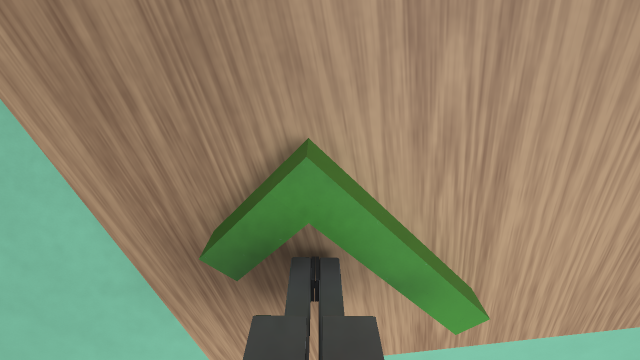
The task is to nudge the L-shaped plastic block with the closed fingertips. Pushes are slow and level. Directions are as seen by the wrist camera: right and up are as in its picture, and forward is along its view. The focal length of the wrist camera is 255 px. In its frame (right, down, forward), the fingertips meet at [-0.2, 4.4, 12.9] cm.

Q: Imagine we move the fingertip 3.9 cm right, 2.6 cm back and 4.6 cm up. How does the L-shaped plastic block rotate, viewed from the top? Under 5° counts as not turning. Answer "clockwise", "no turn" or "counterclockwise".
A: clockwise

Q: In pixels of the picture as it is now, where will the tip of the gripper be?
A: [410, 176]
